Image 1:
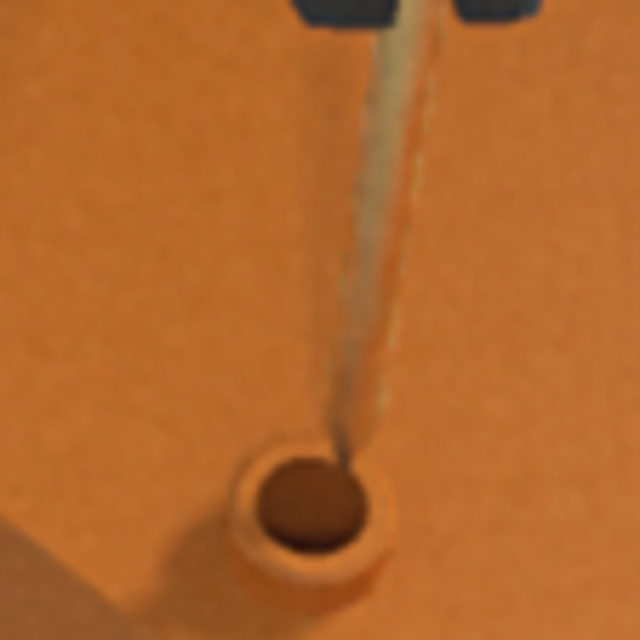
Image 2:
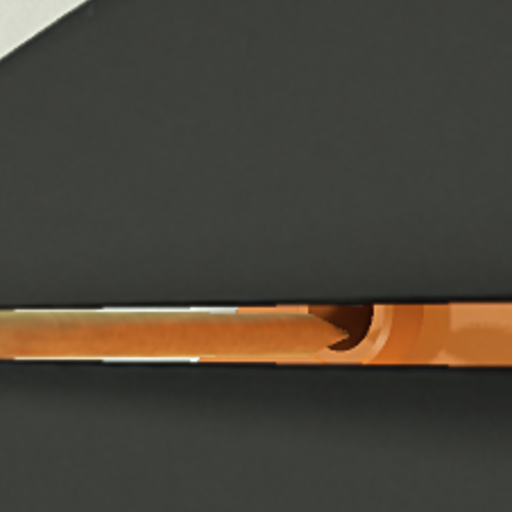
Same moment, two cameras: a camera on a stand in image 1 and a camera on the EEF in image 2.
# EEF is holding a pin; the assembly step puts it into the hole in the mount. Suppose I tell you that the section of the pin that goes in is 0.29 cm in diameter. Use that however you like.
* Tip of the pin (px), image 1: (344, 467)
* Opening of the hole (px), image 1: (312, 506)
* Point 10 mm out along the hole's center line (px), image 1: (328, 401)
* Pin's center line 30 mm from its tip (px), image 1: (399, 92)
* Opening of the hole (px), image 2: (340, 310)
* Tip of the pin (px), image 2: (346, 334)
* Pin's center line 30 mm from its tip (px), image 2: (32, 334)
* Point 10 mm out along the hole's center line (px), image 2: (240, 309)
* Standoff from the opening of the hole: 1.1 mm
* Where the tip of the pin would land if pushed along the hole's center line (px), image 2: (357, 334)
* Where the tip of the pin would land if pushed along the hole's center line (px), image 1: (342, 478)

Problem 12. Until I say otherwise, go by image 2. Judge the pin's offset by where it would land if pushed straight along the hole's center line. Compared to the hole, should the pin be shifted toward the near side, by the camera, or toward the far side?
Toward the far side, 1.5 mm.

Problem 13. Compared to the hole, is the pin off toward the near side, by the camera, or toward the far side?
Toward the near side, 1.5 mm.

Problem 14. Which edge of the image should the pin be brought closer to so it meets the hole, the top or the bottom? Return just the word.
top

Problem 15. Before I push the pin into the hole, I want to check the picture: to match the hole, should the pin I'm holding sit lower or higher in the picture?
higher

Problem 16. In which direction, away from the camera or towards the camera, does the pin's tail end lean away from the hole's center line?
Towards
